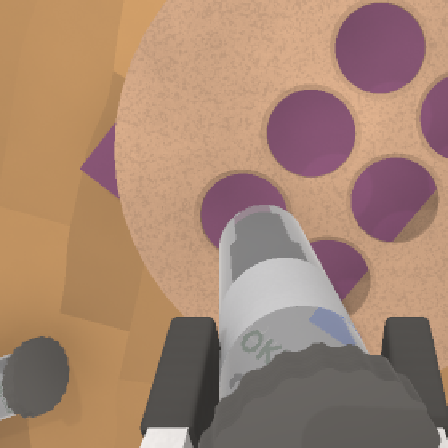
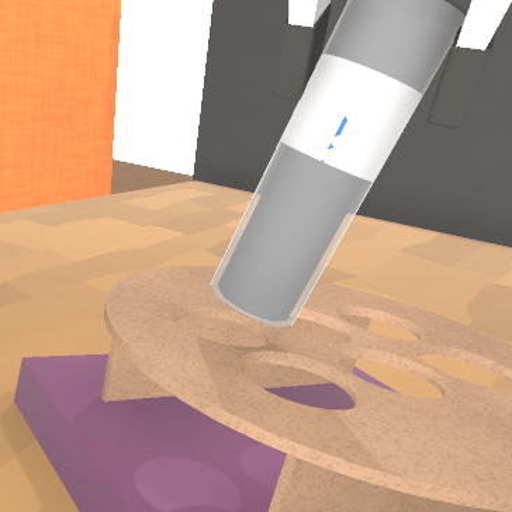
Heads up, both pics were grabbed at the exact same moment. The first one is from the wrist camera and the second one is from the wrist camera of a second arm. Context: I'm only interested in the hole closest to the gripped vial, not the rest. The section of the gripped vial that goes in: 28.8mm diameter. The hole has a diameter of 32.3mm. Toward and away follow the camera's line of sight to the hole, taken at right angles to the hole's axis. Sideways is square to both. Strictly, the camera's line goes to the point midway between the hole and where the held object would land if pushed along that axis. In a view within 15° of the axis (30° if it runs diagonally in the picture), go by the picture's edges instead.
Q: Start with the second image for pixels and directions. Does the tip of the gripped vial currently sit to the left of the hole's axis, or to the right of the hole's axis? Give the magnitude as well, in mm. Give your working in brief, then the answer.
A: Tip at [250, 305], hole at [222, 324]
Gap along the axis ≈ 11.0 mm
Pushed straight in, it lands at [241, 336]
Its miss has a component of 21.7 px to the right
Scale that way ≈ 3.04 px/mm
Offset = 21.7 / 3.04 = 7.1 mm
Answer: right, 7.1 mm

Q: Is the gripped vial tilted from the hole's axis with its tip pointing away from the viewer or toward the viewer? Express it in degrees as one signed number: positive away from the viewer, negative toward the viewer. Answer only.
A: 1

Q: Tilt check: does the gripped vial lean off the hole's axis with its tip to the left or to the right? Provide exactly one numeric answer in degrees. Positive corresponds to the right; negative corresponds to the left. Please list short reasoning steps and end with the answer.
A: Tip at [250, 305]
50 mm back along its center line: [329, 155]
If it were straight, that would be at [293, 144]
The difference has a component of 37.1 px to the right
At about 3.56 px/mm, that's 37.1 / 3.56 = 10.4 mm
Its rear end leans asin(10.4 / 50) = 12° that way, so its tip points to the left
Answer: -12

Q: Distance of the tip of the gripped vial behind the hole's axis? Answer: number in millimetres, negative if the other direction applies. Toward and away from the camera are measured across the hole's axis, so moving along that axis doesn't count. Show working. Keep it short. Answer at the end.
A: The second image: tip at [250, 305], hole at [222, 324]
The first image: tip at [262, 245], hole at [242, 218]
Let g be the gap along the axis, d the offset away from the second image's camera, and s the offset to the right in the second image
s ≈ 7.1 mm
In the second image it looks 8.1 mm out along the axis: 0.95 g + 0.32 d - 0.01 s = 8.1
In the first image it looks 5.1 mm out along the axis: 0.34 g - 0.75 d - 0.57 s = 5.1
Solving: g = 11.0 mm, d = -7.2 mm
Answer: -7.2
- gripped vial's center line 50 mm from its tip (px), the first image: [281, 319]
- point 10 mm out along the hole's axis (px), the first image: [238, 227]
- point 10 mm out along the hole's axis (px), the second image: [229, 296]
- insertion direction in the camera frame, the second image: [-0.17, 0.91, 0.37]
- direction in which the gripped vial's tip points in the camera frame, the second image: [-0.36, 0.83, 0.41]
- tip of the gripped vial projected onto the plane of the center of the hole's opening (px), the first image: [265, 234]
